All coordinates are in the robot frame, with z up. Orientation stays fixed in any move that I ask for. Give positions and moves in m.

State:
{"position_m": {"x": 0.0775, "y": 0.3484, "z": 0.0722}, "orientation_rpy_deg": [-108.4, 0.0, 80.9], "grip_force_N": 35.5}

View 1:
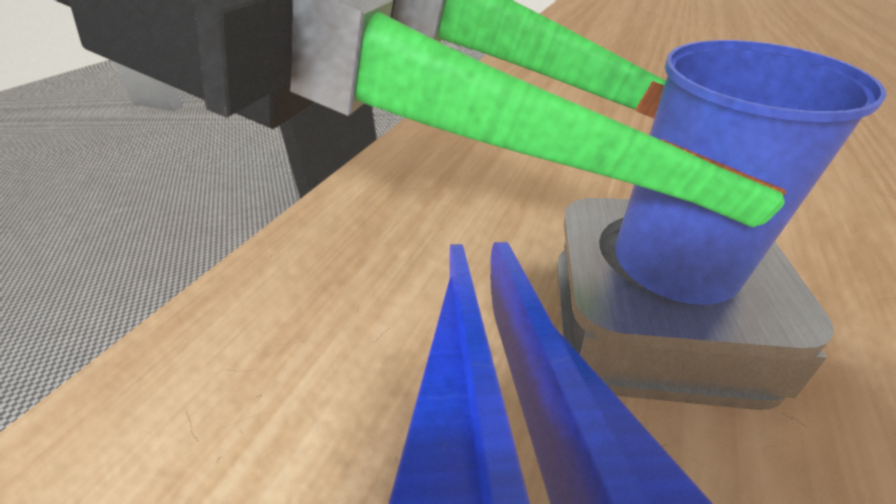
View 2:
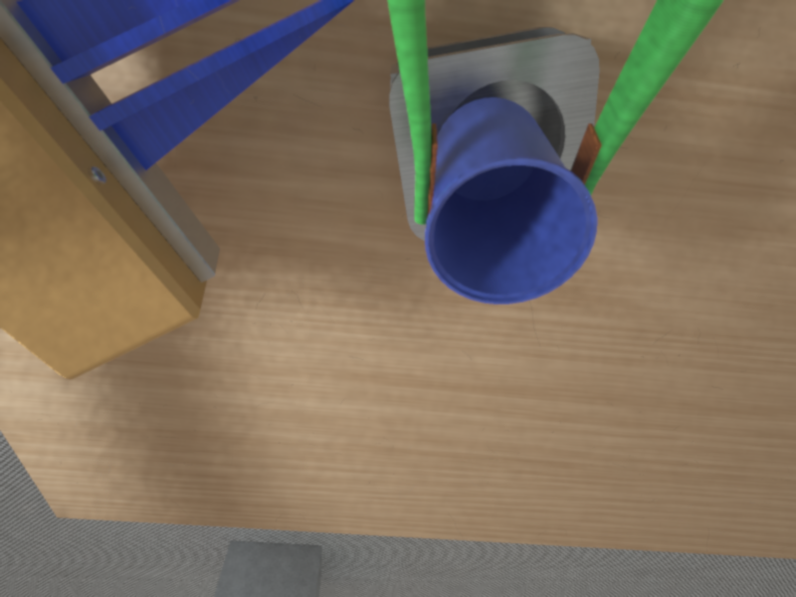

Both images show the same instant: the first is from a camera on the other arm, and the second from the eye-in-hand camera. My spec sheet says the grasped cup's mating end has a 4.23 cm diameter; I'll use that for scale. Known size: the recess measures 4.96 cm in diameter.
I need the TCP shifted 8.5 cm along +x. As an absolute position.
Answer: {"x": 0.1625, "y": 0.3484, "z": 0.0722}
